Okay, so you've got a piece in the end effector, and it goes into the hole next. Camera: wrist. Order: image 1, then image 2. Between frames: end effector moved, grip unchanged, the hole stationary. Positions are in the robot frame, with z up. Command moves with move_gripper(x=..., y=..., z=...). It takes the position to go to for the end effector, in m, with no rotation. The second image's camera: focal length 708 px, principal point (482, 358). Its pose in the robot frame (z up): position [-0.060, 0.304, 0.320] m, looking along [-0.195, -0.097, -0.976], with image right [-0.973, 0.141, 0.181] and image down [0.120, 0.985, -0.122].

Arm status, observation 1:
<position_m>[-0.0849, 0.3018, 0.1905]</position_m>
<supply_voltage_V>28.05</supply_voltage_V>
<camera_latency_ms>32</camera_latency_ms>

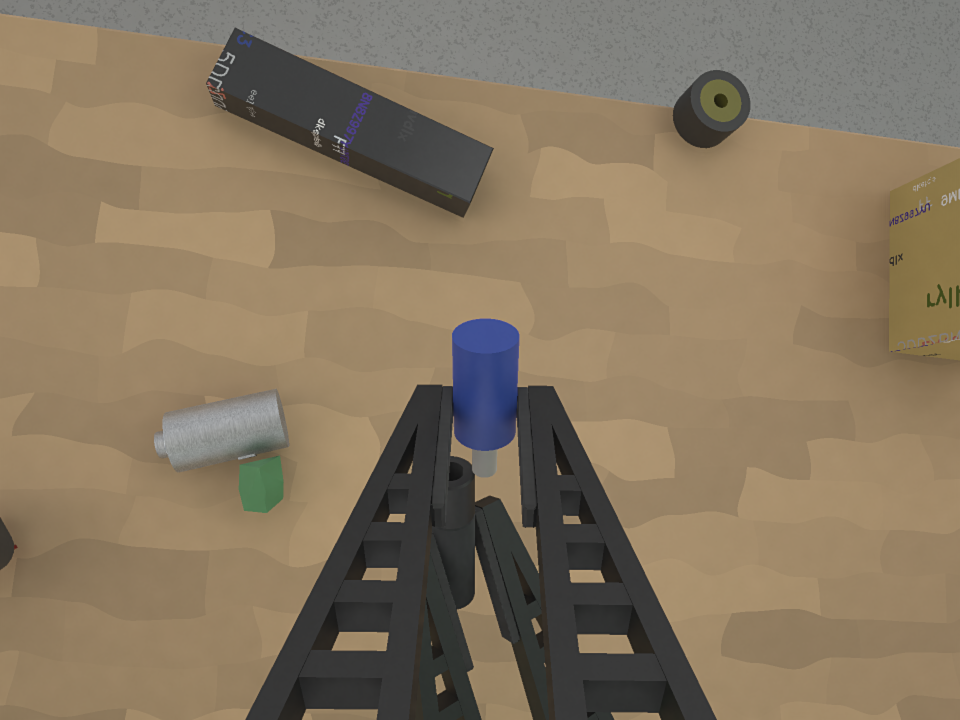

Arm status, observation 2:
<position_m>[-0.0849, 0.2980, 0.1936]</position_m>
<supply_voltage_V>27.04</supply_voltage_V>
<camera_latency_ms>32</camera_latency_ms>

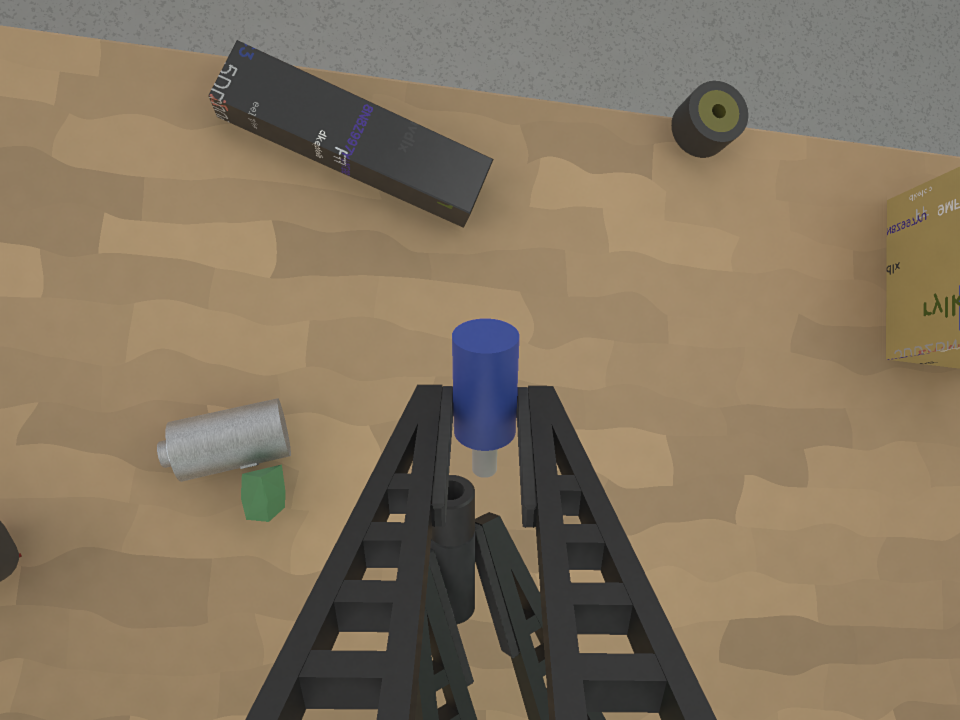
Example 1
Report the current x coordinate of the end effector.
-0.0849
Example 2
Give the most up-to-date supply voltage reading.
27.04 V
